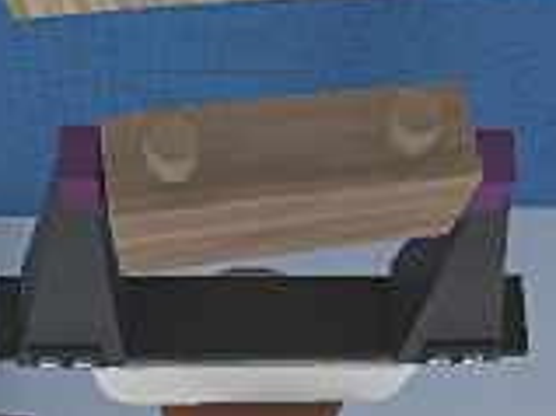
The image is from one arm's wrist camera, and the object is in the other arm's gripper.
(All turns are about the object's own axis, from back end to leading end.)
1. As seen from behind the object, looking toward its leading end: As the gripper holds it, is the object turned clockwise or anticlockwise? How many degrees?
8 deg clockwise
